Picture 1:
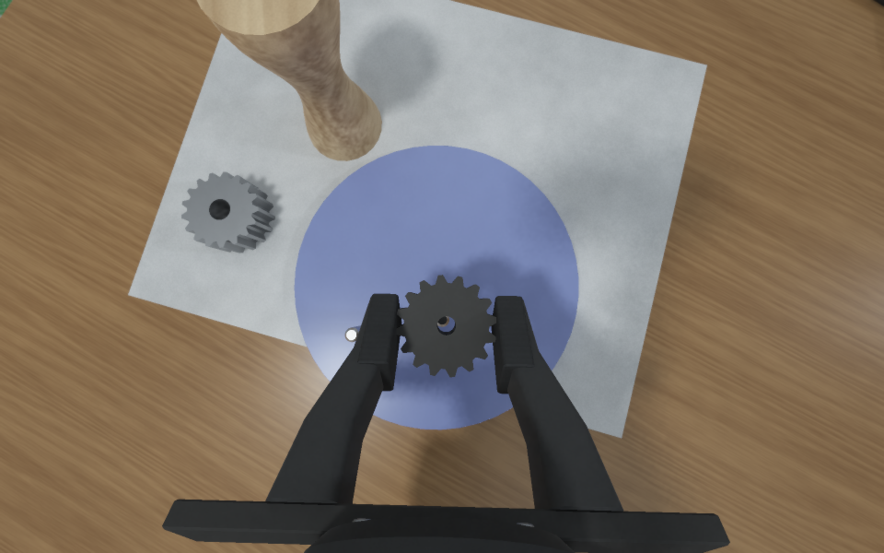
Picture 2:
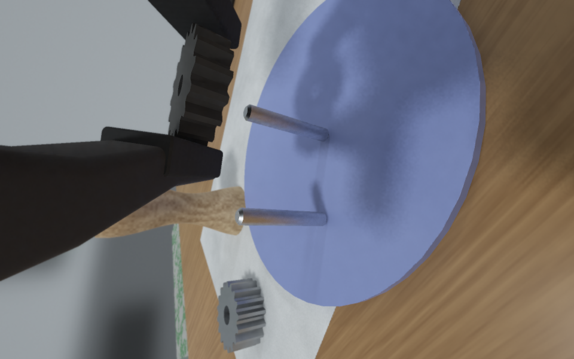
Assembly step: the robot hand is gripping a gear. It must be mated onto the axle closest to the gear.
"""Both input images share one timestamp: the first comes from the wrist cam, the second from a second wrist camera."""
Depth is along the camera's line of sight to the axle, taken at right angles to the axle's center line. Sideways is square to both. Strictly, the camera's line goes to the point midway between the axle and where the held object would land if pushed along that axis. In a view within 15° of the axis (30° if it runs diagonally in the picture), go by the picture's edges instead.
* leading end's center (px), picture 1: (446, 323)
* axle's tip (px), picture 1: (442, 319)
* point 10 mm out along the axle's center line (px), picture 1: (441, 320)
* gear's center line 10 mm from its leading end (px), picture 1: (446, 325)
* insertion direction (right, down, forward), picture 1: [0.01, 0.09, 1.00]
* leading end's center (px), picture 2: (212, 96)
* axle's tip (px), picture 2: (245, 111)
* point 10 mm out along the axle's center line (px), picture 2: (218, 103)
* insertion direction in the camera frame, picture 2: [0.83, 0.12, 0.54]
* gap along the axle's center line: 13 mm
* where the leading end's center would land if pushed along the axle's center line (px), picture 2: (246, 106)
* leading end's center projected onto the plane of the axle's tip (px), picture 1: (446, 321)

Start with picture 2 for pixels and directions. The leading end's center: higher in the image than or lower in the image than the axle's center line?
higher

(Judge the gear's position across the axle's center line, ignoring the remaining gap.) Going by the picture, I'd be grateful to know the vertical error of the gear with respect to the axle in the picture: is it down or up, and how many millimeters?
Up, 2 mm

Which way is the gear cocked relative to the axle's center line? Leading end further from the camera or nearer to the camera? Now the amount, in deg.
2° further

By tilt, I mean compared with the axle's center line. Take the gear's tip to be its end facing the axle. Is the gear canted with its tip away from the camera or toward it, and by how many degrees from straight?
Tip away from the camera, 2°

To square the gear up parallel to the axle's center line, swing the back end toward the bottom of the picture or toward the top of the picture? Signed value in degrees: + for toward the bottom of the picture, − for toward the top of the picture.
1

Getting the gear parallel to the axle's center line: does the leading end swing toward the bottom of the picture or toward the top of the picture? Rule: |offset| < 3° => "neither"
neither

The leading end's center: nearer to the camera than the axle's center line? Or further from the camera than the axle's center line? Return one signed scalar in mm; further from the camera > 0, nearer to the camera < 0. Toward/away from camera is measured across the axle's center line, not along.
0
